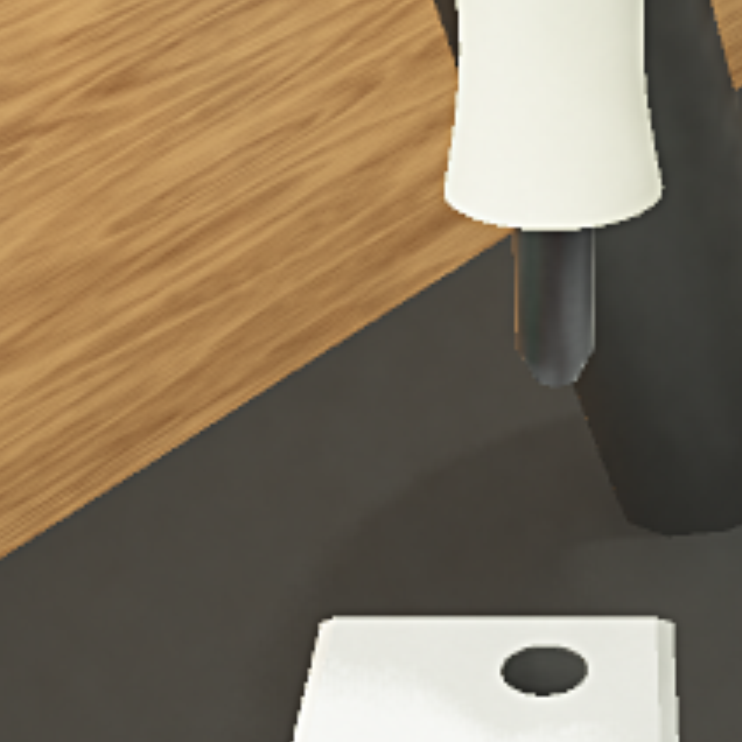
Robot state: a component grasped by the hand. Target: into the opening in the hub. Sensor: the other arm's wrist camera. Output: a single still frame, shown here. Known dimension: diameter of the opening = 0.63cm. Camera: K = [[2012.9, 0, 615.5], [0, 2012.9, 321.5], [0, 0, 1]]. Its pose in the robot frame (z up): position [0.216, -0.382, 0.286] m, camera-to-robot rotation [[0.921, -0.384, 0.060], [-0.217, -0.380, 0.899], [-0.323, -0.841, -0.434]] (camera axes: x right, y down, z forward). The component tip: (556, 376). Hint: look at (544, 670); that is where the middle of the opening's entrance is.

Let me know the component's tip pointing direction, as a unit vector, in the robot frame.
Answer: [-0.32, 0.04, -0.95]
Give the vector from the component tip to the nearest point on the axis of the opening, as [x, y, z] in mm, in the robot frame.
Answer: [-1.1, 0.0, 0.4]
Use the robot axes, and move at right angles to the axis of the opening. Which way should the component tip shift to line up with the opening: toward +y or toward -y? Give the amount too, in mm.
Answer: 0.0 mm
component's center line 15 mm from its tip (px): (553, 174)
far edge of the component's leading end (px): (555, 367)
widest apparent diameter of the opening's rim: 84 px
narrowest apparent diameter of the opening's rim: 49 px
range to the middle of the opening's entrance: 15.2 cm
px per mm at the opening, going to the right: 13.4
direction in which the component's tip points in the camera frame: [0.00, 0.91, 0.42]
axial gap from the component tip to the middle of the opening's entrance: 24.3 mm
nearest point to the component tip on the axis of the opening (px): (539, 378)
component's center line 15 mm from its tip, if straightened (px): (553, 174)
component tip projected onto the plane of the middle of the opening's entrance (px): (560, 668)
